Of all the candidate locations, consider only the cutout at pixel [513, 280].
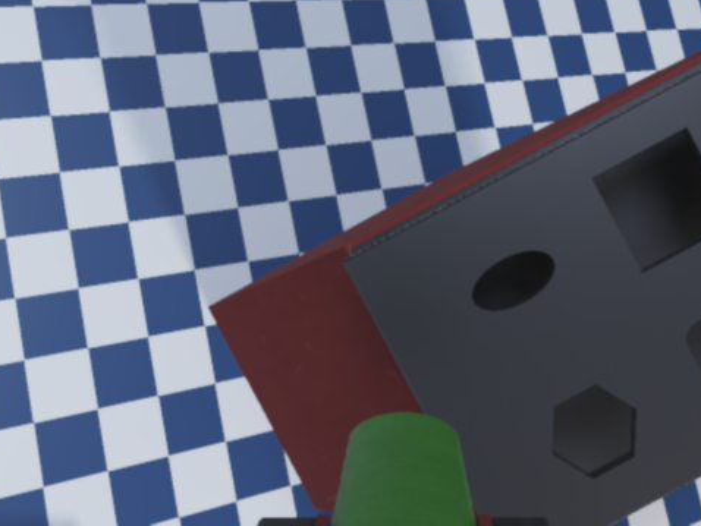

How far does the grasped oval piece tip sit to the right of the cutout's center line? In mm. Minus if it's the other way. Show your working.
Leading end at [403, 440], cutout at [513, 280]
Gap along the axis ≈ 40.3 mm
Pushed straight in, it lands at [403, 383]
Its miss has a component of 109.8 px to the left
Scale that way ≈ 5.29 px/mm
Offset = 109.8 / 5.29 = 20.8 mm
Answer: -20.8
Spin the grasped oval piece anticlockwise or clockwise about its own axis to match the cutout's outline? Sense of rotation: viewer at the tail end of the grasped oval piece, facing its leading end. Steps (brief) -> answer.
Across its leading end, its midline runs from [349, 440] to [457, 440]
Matched to the cutout, that would run from [356, 466] to [451, 415]
So it's rolled about 28° clockwise
Answer: Anticlockwise
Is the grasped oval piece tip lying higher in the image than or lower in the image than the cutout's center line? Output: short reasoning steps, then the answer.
Leading end at [403, 440], cutout at [513, 280]
Gap along the axis ≈ 40.3 mm
Pushed straight in, it lands at [403, 383]
Its miss has a component of 102.8 px toward the bottom of the picture
Scale that way ≈ 5.29 px/mm
Offset = 102.8 / 5.29 = 19.4 mm
Answer: Lower
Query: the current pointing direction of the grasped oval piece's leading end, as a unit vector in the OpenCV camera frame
[0.00, 0.00, 1.00]
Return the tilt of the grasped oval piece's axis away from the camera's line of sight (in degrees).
15 deg
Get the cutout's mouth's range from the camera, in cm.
19.3 cm
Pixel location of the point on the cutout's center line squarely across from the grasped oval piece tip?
[542, 310]
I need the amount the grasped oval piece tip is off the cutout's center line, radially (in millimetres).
28.4 mm
